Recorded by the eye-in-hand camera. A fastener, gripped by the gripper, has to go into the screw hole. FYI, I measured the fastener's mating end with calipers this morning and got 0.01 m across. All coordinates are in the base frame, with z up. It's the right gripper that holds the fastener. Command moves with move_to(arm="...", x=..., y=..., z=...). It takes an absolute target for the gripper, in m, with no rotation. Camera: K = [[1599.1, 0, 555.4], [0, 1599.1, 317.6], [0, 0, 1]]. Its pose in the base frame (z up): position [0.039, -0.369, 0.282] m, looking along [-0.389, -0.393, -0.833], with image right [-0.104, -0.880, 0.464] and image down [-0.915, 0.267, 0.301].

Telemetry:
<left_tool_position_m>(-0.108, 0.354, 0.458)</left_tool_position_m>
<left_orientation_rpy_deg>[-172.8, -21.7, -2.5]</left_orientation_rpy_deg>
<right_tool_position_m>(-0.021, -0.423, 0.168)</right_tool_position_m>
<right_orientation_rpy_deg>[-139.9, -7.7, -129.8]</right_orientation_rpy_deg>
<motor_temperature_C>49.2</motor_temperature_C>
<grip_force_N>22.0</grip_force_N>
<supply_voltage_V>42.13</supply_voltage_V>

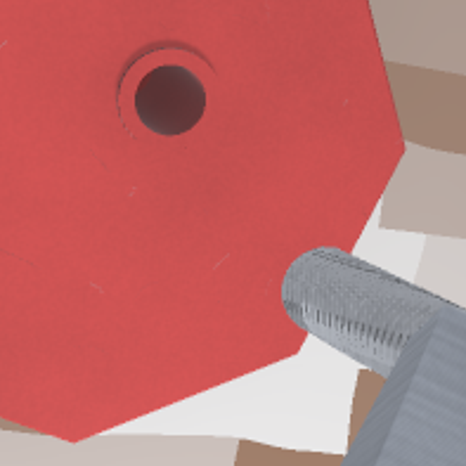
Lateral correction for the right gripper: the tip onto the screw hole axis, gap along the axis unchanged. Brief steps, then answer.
Now at (-0.021, -0.423, 0.168)
Move by (0.003, -0.007, 0.000)
x: -0.021 + 0.003 = -0.018
y: -0.423 - 0.007 = -0.430
z: 0.168 + 0.000 = 0.168
So: move_to(arm="right", x=-0.018, y=-0.430, z=0.168)

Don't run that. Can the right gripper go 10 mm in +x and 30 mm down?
move_to(arm="right", x=-0.011, y=-0.423, z=0.138)
